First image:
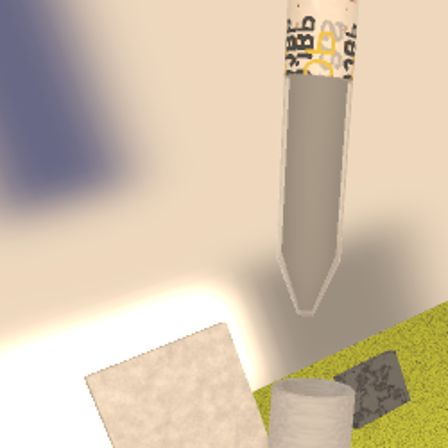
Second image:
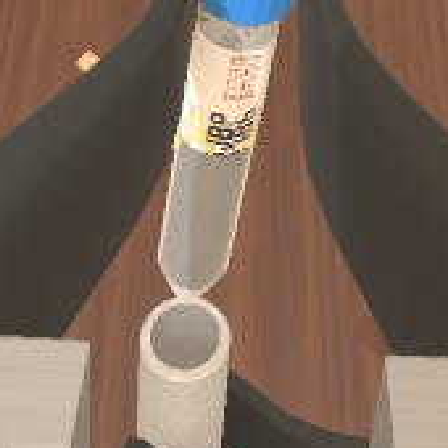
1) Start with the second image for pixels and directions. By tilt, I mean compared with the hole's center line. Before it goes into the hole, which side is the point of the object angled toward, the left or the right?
It's angled toward the left.
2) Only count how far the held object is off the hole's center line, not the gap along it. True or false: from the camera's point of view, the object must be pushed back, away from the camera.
True
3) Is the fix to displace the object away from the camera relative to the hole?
Yes
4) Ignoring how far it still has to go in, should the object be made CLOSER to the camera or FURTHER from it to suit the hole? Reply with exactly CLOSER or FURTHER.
FURTHER
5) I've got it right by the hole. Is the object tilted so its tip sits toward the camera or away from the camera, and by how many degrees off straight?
Tip away from the camera, 4°
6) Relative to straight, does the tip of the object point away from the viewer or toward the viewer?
away
